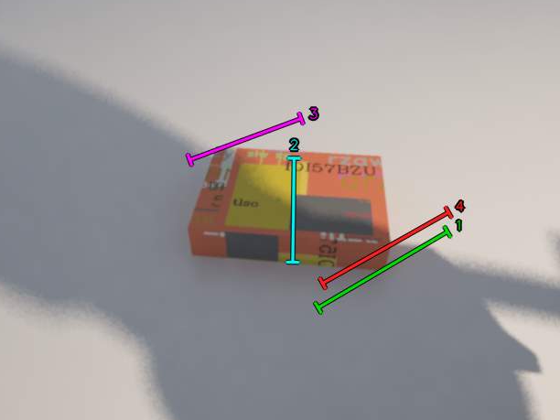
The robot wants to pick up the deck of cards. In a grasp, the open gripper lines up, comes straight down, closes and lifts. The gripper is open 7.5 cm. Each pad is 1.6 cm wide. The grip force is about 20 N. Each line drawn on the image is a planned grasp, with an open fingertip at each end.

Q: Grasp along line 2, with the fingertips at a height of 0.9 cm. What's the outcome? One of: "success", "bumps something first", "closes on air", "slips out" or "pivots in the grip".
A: success
